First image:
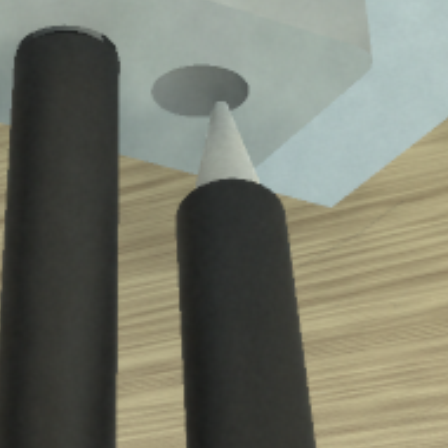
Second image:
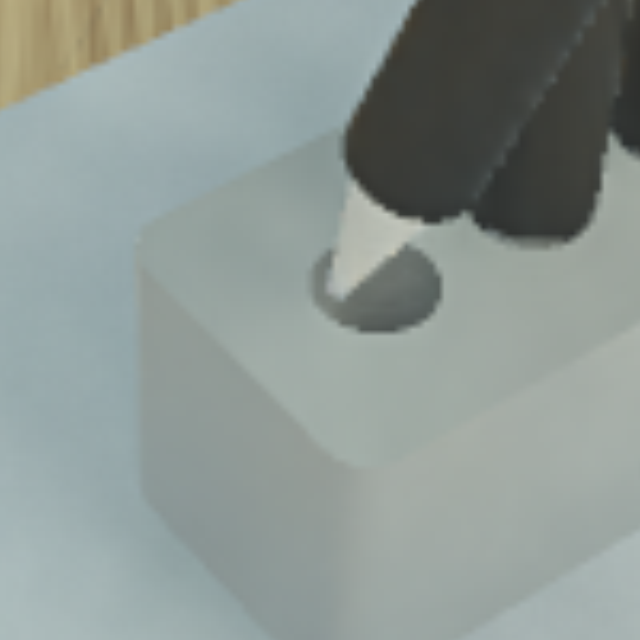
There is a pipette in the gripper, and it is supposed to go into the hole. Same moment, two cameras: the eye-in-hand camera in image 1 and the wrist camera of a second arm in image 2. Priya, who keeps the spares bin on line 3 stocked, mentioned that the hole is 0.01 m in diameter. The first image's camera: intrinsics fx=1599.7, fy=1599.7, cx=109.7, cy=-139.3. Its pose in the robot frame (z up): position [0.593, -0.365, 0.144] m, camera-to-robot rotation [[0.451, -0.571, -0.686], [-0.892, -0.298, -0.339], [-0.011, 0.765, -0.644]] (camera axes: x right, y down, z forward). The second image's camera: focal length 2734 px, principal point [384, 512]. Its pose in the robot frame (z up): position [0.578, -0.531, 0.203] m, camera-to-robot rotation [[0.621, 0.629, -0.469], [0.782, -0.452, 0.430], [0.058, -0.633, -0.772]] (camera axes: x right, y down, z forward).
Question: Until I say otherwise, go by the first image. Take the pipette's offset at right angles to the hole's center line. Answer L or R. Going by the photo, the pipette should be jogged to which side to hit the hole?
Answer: L
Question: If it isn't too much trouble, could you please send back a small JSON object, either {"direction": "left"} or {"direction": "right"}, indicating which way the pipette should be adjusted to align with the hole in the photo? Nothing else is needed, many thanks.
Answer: {"direction": "left"}
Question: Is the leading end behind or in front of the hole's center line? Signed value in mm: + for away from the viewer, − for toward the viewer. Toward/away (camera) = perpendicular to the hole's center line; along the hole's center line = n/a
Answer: 2
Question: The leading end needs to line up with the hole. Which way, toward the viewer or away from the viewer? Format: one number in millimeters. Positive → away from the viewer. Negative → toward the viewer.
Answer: -2
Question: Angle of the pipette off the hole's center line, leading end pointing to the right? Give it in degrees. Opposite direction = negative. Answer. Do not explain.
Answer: -2
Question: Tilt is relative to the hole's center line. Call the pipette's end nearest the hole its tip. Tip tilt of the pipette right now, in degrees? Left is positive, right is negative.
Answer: +2°
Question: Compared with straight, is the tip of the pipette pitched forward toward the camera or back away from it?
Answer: The tip is pitched back away from the camera.
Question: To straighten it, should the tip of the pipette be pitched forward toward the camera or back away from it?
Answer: The tip should be pitched forward toward the camera.
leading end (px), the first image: [220, 106]
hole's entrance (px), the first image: [200, 91]
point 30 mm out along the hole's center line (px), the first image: [208, 376]
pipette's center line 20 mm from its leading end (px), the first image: [232, 247]
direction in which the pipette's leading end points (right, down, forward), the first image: [0.00, -0.52, 0.85]
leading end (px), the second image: [337, 289]
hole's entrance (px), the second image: [376, 284]
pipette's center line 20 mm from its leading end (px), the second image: [431, 129]
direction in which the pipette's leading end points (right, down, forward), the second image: [-0.34, 0.48, 0.81]
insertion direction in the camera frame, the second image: [-0.06, 0.63, 0.77]
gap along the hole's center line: 0 mm
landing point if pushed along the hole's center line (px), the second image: [336, 292]
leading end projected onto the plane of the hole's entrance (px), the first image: [220, 103]
